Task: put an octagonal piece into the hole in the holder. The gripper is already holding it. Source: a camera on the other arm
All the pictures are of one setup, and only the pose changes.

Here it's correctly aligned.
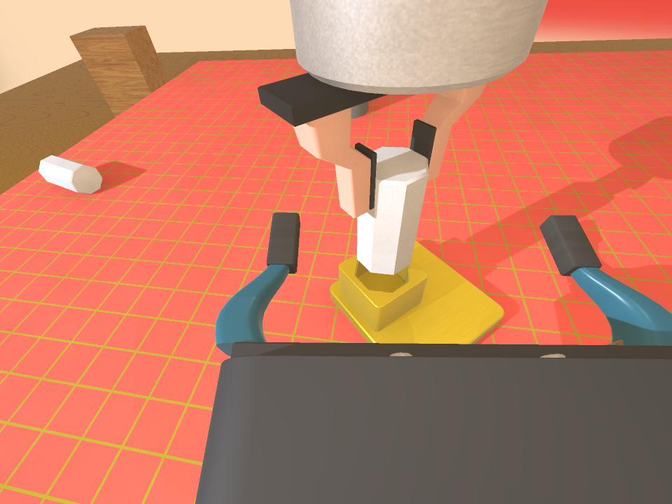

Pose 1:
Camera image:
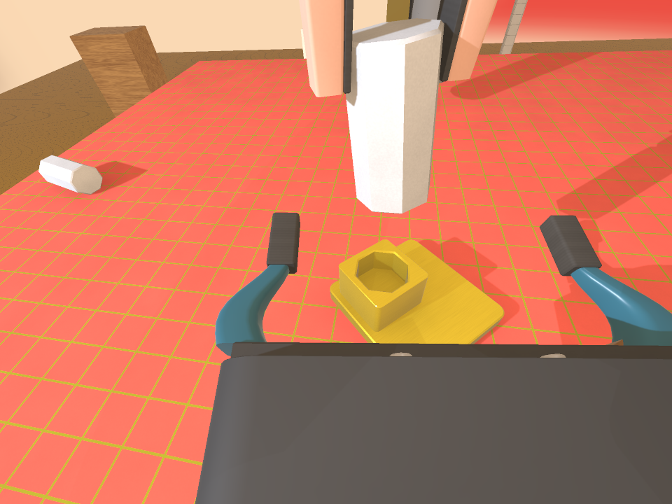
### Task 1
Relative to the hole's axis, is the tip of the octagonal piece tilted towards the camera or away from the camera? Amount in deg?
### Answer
Towards, 1°

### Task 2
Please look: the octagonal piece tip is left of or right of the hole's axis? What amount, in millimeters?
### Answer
Right, 1.4 mm
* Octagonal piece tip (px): (393,193)

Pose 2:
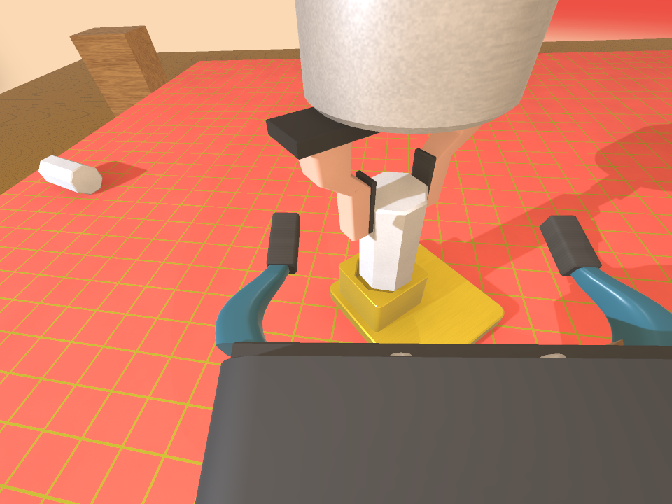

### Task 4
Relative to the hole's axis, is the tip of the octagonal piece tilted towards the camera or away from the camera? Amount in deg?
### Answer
Away, 3°

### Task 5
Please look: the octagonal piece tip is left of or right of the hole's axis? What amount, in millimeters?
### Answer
Right, 2.2 mm
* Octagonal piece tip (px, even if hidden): (385,270)

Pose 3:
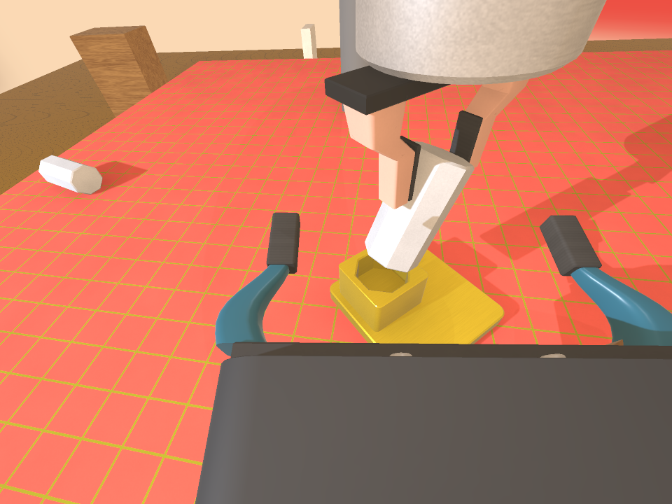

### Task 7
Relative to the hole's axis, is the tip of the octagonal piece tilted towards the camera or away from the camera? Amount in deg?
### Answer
Towards, 18°

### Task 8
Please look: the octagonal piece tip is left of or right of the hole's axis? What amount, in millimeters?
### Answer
Right, 3.7 mm
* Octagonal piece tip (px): (389,255)

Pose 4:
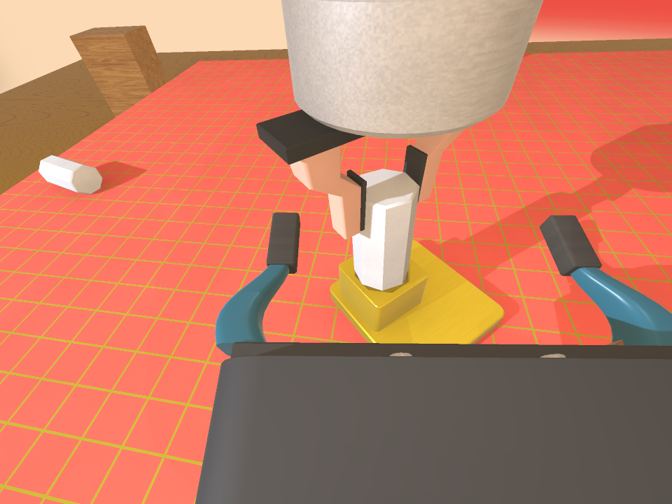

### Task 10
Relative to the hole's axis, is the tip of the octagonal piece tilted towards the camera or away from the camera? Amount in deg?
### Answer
Towards, 1°

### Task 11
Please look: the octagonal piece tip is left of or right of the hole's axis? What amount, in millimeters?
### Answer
Left, 0.9 mm
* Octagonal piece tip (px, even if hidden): (381,270)

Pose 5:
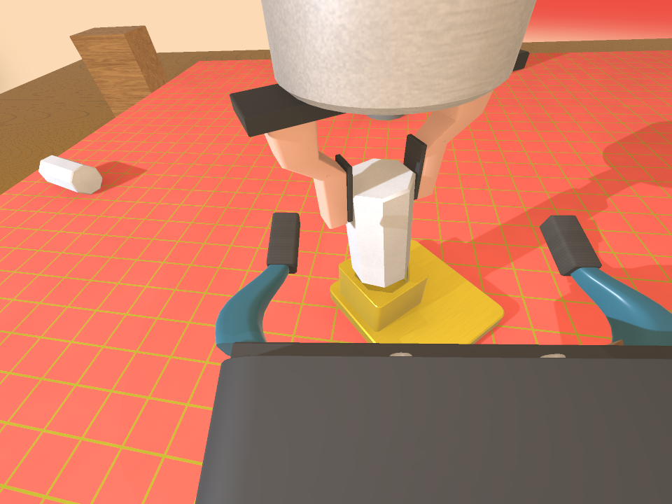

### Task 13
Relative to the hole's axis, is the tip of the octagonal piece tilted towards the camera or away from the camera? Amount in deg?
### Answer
Away, 2°

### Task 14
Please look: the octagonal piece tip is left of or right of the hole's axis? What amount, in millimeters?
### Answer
Left, 1.5 mm
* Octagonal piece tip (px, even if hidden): (380,265)
